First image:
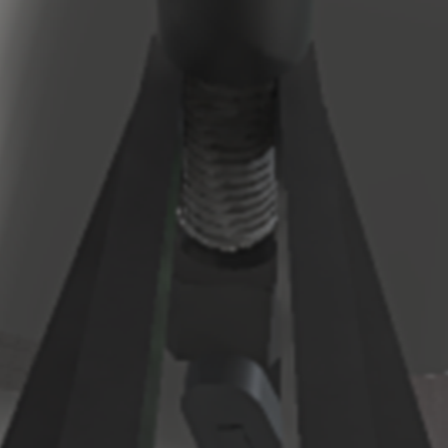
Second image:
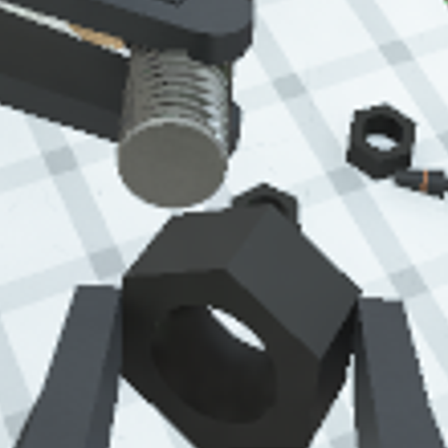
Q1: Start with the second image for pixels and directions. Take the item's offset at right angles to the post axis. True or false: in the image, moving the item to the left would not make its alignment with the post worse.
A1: True
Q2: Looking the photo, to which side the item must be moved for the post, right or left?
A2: Left
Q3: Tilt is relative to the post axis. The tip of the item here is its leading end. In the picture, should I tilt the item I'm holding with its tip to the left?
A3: Yes
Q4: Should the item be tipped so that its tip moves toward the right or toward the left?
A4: Its tip should move toward the left.
